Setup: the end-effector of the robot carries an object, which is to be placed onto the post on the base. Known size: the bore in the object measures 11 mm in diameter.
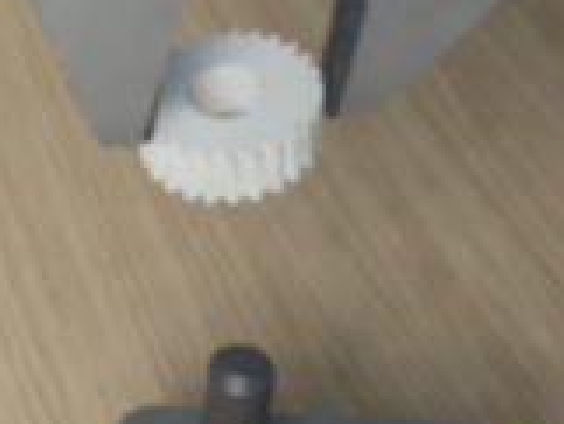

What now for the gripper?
Swing the object's upper end 9° right and 5° to the far side, pivoting on its leading end. Move the object 5.9 mm right and 10.9 mm to the near side. Then slide it straight on.
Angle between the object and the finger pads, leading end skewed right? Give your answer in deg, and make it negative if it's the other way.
+14
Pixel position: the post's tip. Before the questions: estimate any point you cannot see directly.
(242,361)
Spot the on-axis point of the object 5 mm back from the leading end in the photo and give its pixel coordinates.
(227,111)
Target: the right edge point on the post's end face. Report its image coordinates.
(264,363)
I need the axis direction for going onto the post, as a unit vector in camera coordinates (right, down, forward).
[0.03, 0.70, 0.71]
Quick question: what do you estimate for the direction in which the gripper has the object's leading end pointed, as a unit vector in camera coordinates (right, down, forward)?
[0.19, 0.65, 0.74]
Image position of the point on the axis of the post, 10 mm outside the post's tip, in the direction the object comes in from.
(248,318)
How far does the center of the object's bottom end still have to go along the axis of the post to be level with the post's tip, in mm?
35.8 mm
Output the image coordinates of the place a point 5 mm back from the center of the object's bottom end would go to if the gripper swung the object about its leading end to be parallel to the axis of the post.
(233,109)
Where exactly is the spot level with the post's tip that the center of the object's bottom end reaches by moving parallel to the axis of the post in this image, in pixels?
(211,305)
